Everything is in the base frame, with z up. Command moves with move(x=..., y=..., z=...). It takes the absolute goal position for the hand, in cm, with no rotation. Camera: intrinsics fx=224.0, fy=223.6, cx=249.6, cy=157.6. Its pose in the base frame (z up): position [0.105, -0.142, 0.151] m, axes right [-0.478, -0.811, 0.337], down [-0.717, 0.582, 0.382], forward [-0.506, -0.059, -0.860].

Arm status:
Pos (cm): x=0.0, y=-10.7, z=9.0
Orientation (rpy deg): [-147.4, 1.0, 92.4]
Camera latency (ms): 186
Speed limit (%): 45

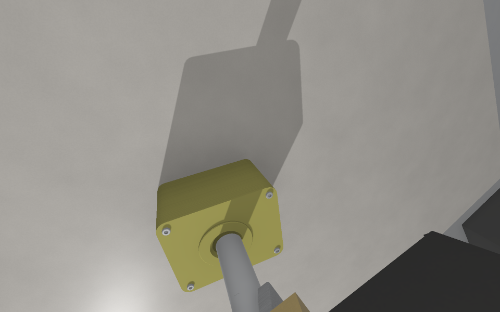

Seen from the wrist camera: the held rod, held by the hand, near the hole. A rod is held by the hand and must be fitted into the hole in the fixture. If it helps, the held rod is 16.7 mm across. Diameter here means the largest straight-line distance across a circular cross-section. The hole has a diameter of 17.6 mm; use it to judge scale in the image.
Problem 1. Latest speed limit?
45%
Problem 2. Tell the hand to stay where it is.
move(x=0.0, y=-10.7, z=9.0)
